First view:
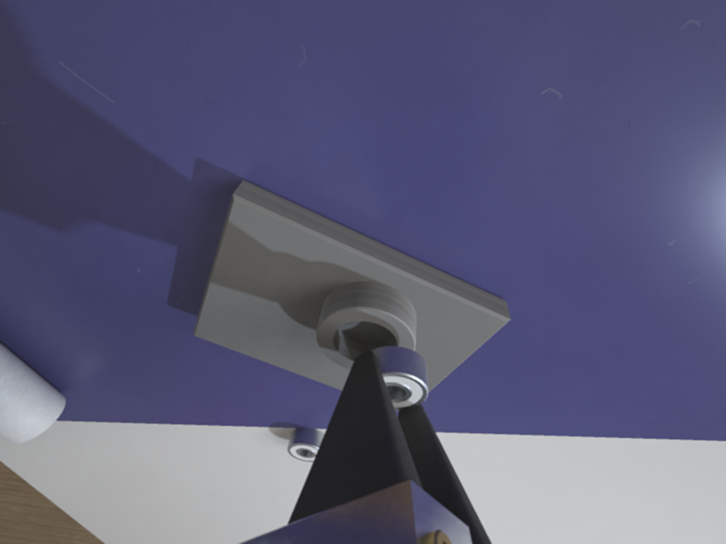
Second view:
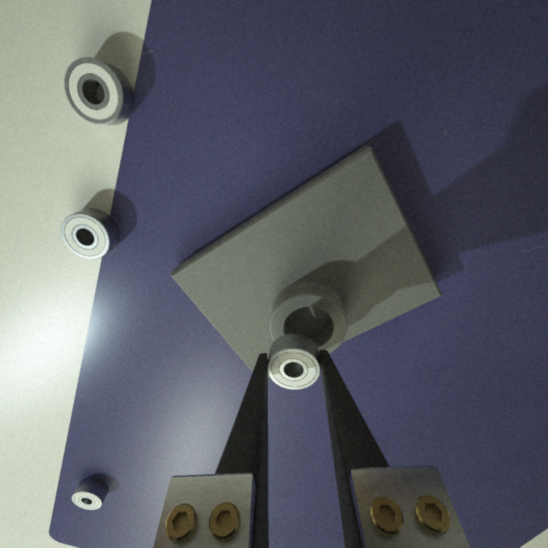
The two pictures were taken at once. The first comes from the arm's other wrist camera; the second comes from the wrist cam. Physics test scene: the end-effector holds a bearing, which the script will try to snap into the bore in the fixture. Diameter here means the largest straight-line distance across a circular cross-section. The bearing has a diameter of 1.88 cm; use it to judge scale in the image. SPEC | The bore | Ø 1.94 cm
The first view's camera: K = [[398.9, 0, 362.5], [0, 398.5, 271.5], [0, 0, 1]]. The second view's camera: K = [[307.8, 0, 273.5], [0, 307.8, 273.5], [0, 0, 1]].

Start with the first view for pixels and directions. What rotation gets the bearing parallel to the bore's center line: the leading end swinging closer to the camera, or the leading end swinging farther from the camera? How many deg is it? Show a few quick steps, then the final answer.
If it were straight, the bearing would be seen about 53° from end-on
It's seen about 56° from end-on
Its back end leans 56 - 53 = 3° farther from the camera, so its leading end points closer to the camera
So: Farther, 3 degrees
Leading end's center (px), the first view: [393, 366]
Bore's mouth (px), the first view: [364, 343]
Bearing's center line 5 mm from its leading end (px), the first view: [393, 381]
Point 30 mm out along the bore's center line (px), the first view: [350, 440]
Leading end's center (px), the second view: [294, 354]
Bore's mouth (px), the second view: [308, 328]
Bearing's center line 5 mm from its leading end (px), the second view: [293, 363]
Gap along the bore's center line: 6.6 mm
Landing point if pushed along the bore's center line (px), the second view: [293, 343]
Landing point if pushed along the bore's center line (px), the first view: [394, 348]
